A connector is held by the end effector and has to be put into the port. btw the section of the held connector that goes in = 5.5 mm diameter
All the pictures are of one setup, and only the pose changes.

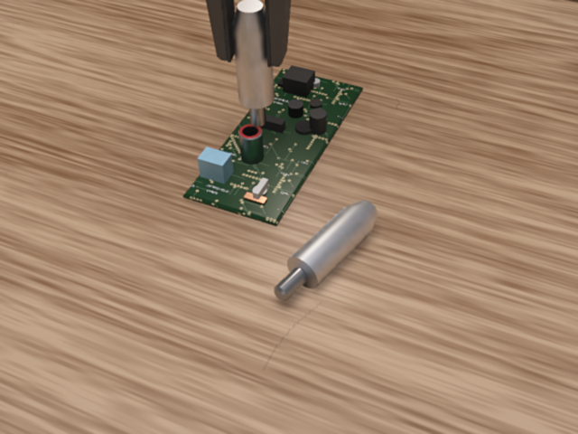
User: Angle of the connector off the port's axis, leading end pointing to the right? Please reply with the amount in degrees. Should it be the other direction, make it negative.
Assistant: 0.0

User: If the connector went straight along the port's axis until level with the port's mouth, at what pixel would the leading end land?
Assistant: (258, 129)

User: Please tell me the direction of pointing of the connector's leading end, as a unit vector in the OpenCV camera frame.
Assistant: [0.03, 0.70, 0.72]

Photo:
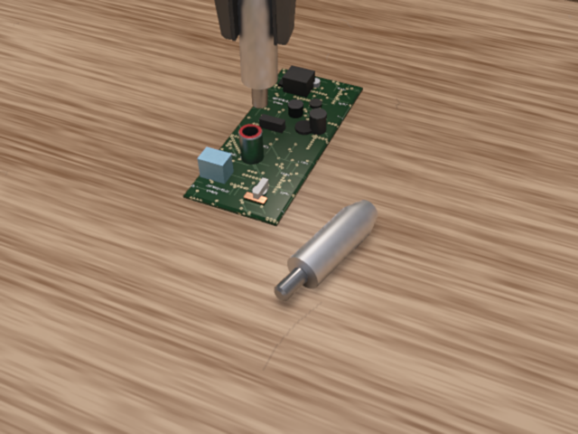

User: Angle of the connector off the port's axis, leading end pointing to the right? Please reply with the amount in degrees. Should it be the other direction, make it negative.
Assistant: -2.1

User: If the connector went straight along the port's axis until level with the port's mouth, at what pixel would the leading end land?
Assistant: (261, 130)

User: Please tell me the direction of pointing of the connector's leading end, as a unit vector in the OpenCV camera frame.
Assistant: [-0.01, 0.69, 0.72]

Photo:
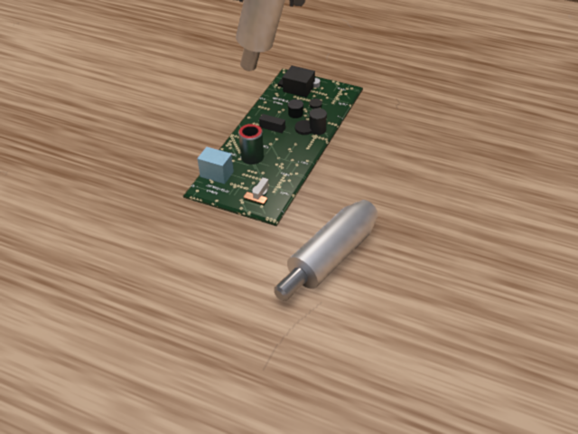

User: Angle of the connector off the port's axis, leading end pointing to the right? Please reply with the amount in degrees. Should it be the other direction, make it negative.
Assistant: -15.1

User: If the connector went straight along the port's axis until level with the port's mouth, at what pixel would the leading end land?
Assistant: (252, 125)

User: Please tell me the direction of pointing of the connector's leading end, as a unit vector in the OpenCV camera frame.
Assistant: [-0.24, 0.64, 0.73]
